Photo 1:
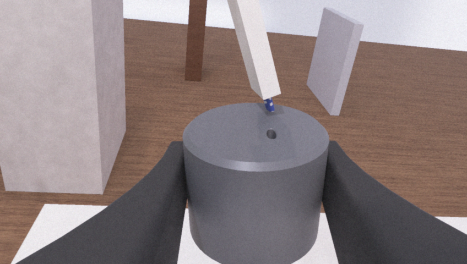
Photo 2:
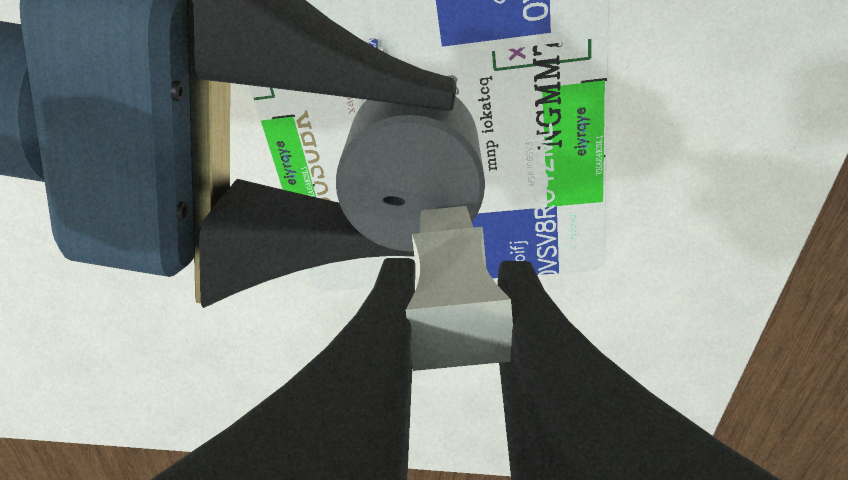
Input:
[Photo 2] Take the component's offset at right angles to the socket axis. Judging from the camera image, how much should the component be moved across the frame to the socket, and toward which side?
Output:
13 mm toward the left
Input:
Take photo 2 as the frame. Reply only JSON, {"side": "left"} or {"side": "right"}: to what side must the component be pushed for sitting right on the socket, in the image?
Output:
{"side": "left"}
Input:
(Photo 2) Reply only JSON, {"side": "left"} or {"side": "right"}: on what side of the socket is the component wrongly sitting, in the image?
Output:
{"side": "right"}
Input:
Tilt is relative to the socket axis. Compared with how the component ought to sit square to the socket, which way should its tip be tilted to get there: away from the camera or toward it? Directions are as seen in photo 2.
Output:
Toward it
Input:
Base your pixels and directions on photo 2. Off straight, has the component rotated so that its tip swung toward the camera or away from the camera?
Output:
Away from the camera
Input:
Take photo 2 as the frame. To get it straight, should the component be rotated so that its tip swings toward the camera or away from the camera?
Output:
Toward the camera
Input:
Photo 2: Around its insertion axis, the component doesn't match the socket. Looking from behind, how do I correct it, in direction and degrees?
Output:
Clockwise by 15°
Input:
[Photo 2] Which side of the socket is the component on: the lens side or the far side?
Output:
the far side
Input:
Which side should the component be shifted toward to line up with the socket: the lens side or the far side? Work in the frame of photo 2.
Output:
the lens side
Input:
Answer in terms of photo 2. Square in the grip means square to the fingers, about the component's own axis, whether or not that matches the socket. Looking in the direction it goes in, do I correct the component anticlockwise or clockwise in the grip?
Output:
clockwise
